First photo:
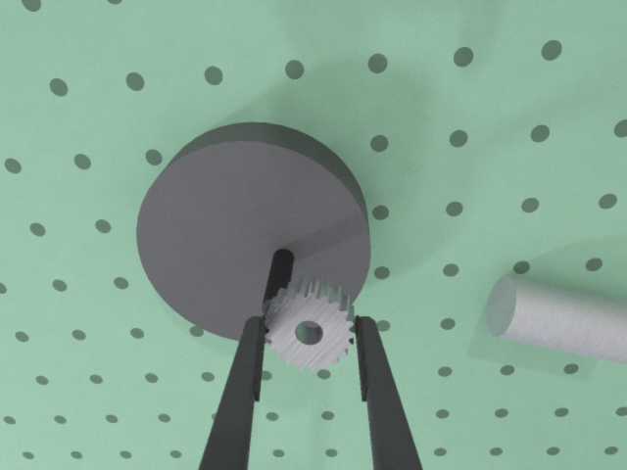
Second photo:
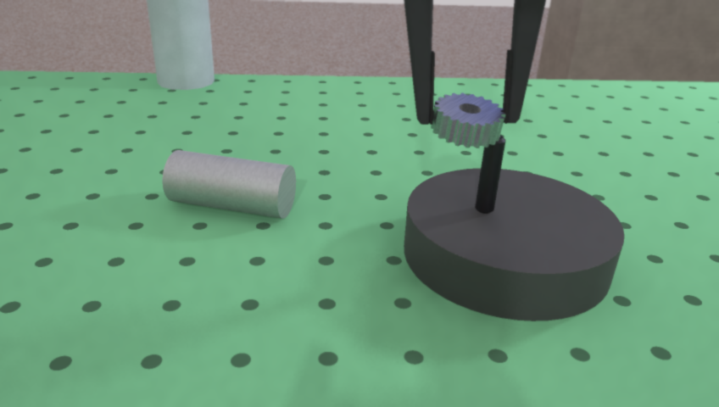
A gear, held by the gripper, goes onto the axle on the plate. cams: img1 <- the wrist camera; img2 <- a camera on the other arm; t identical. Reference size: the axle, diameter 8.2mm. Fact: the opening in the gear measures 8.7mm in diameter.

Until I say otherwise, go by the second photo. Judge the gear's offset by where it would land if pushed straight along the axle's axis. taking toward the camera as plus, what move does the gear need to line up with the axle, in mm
-3.1 mm
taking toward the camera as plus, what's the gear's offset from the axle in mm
+3.1 mm
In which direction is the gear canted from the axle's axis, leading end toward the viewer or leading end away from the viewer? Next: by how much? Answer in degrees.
7 degrees away
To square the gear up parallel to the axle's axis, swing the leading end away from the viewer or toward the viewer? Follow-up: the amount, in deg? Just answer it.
7 degrees toward
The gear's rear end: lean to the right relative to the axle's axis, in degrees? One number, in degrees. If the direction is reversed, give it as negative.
5
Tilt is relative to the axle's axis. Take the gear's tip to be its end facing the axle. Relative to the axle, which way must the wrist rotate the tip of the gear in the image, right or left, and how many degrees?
Right, 5 degrees
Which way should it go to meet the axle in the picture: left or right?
Right
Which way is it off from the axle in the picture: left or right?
Left
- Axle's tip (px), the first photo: (273, 311)
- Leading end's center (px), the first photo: (312, 316)
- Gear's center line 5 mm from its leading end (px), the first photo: (310, 324)
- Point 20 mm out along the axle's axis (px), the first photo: (265, 354)
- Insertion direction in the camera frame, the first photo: [0.05, -0.49, 0.87]
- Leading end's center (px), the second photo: (465, 130)
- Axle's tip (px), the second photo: (496, 136)
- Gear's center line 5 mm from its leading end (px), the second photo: (467, 119)
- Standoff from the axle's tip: 2.1 mm
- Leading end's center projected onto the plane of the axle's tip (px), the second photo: (464, 135)
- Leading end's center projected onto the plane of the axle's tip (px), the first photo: (312, 311)
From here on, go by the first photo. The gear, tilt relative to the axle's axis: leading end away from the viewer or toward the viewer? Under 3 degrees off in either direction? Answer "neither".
Away
